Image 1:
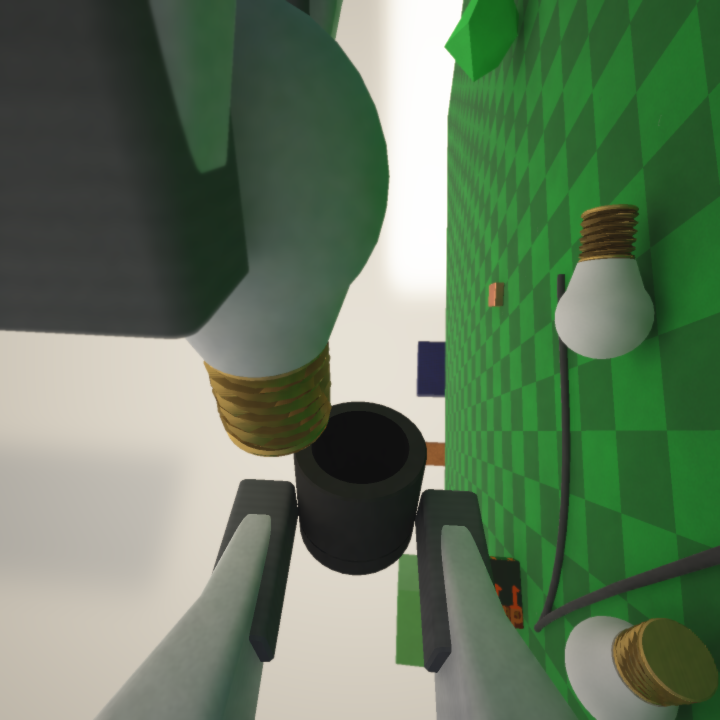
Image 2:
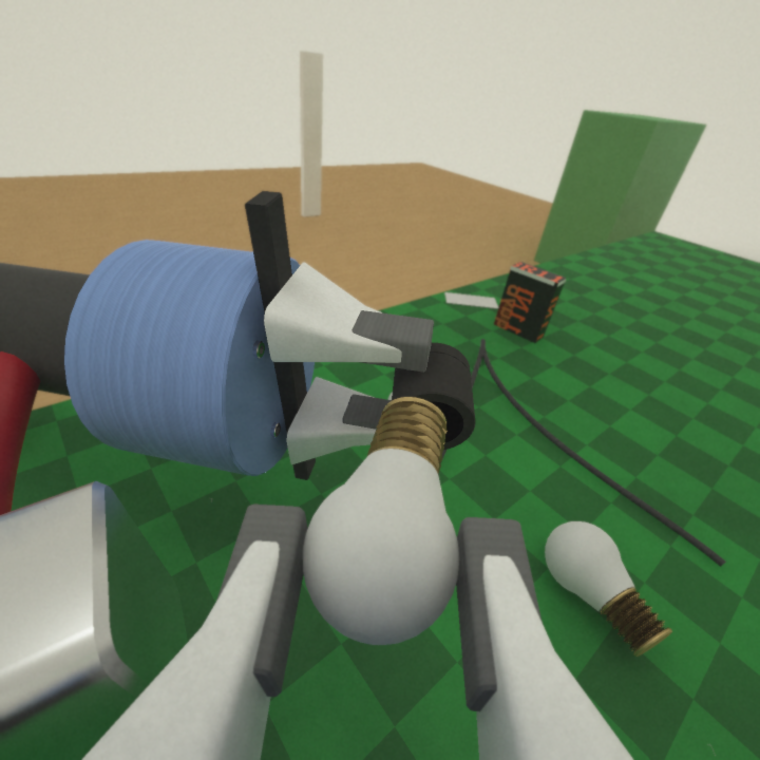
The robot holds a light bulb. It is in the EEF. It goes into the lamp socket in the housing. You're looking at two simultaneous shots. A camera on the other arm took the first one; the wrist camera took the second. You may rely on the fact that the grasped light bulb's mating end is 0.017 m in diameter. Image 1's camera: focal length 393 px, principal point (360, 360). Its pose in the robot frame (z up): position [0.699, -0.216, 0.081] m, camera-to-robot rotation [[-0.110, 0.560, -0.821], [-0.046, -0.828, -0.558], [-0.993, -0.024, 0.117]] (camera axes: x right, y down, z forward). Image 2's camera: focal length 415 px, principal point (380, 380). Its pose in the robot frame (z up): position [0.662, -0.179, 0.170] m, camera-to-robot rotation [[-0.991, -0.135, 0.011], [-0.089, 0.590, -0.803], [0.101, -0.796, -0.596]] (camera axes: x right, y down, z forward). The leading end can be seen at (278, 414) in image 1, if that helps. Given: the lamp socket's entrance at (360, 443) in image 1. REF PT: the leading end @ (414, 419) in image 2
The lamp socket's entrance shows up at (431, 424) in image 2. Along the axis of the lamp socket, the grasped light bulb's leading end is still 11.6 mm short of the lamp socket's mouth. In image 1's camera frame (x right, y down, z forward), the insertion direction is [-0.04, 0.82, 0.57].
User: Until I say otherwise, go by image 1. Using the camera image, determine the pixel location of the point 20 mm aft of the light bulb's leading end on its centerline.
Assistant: (261, 312)
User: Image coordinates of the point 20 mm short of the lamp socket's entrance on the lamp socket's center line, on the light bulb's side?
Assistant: (365, 354)
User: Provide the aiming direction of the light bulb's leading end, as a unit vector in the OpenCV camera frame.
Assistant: [-0.04, 0.73, 0.68]
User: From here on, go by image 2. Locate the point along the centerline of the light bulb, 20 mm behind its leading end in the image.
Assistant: (397, 485)
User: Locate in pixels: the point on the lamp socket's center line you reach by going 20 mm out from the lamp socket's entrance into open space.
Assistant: (431, 481)
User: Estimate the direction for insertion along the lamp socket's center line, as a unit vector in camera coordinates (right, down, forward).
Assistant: [0.10, -0.65, 0.75]
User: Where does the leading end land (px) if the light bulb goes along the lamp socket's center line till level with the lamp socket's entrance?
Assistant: (415, 389)
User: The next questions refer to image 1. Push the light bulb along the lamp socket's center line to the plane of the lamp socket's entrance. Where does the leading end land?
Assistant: (283, 463)
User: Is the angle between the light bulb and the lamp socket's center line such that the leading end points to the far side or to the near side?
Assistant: far side
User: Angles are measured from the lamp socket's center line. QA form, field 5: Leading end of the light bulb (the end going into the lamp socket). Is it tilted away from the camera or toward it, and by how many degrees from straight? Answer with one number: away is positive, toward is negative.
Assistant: 8°
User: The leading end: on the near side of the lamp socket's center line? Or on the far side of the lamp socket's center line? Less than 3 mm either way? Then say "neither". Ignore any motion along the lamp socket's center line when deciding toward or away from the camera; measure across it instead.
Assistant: near side
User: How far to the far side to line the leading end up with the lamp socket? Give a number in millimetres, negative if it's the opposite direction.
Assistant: 4
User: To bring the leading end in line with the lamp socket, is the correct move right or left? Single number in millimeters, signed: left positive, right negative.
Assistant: -14
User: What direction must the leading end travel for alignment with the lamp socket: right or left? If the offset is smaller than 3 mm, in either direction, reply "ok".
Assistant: right
